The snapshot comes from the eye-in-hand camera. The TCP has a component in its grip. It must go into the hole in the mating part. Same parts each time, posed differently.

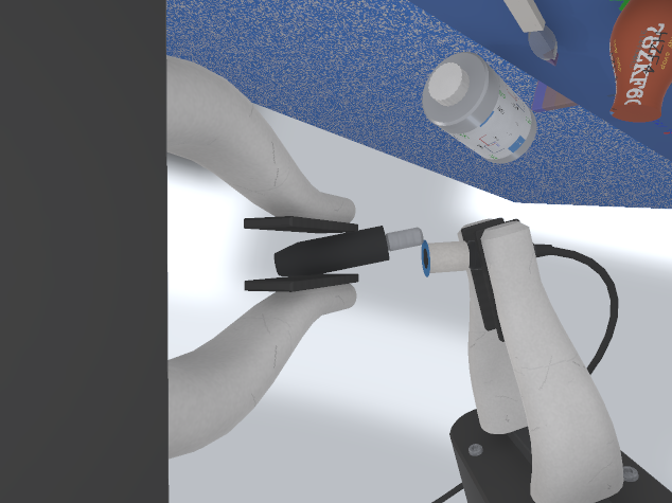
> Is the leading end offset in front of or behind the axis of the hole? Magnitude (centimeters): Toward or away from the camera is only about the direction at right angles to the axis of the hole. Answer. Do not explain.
Behind, 0.1 cm
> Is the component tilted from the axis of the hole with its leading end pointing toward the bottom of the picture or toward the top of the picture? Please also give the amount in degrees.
Up, 8°
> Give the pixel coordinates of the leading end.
[422, 235]
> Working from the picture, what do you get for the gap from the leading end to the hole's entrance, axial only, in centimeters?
0.0 cm

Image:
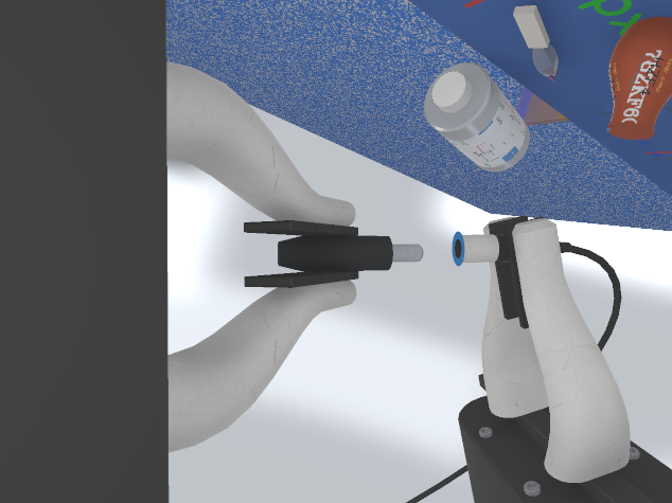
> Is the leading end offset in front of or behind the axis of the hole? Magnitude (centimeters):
In front, 0.1 cm
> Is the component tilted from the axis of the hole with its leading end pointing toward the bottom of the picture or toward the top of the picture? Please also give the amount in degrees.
Down, 1°
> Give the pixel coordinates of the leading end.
[420, 252]
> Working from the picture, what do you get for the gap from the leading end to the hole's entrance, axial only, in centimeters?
1.3 cm

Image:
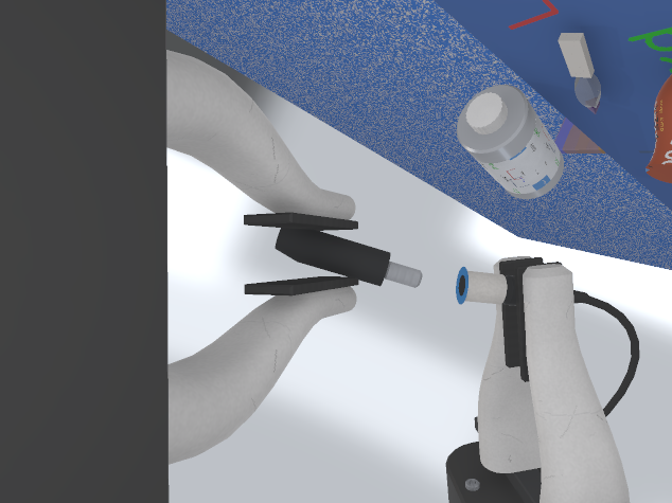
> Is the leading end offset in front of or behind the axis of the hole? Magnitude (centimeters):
Behind, 0.4 cm
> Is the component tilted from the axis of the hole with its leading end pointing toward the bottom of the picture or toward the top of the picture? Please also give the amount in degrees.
Down, 11°
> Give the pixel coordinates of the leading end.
[420, 279]
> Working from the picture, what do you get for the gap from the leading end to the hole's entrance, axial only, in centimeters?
1.2 cm

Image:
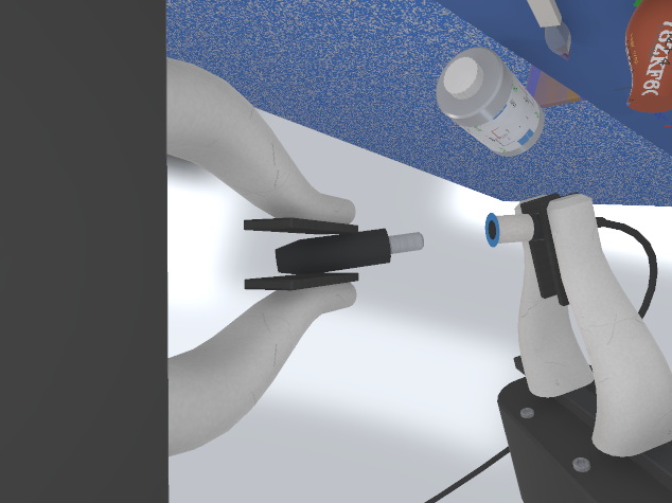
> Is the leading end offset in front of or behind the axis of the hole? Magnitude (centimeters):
In front, 0.3 cm
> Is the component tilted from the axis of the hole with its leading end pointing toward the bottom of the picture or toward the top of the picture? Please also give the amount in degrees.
Up, 4°
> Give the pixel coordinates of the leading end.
[422, 240]
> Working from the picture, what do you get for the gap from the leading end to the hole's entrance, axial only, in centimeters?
2.4 cm

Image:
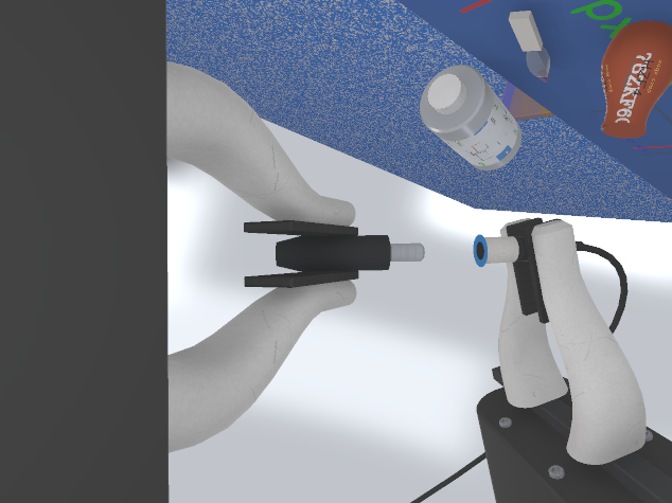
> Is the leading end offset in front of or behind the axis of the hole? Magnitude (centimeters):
In front, 1.0 cm
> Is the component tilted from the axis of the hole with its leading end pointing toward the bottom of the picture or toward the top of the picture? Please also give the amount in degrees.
Down, 2°
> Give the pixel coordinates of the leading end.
[423, 252]
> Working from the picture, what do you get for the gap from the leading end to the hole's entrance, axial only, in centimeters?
2.4 cm

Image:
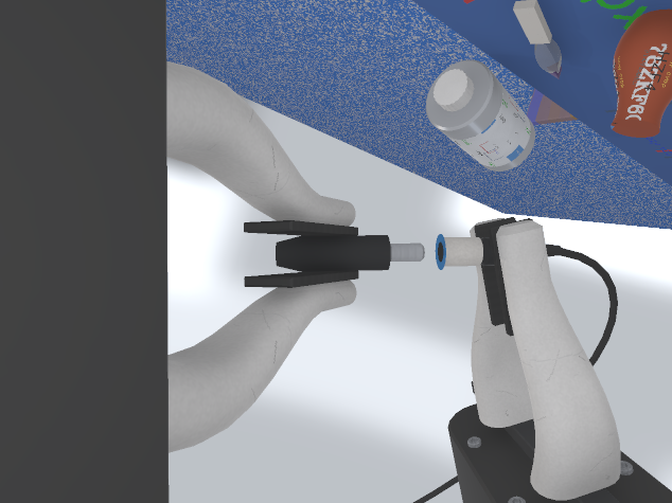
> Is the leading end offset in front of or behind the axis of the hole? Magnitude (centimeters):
0.0 cm
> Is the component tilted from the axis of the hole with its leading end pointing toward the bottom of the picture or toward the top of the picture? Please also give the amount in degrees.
0°
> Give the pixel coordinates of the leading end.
[423, 252]
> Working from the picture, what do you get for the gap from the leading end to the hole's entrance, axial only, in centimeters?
0.5 cm

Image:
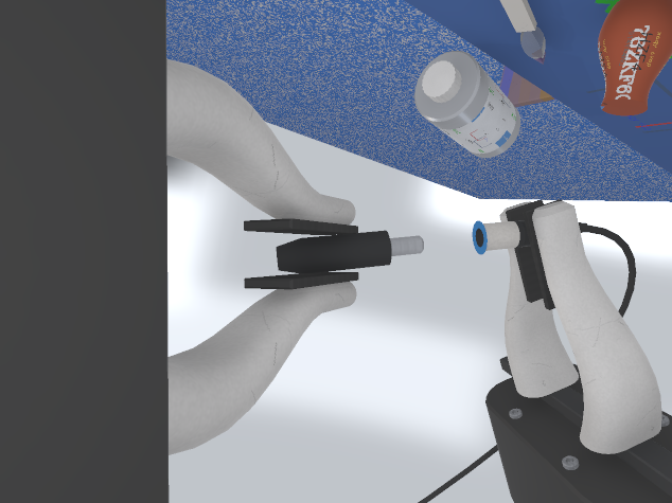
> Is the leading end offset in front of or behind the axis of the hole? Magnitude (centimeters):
In front, 0.4 cm
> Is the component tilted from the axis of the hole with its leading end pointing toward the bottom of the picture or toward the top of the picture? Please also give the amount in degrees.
0°
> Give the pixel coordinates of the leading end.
[422, 244]
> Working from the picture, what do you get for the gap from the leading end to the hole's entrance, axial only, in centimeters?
2.1 cm
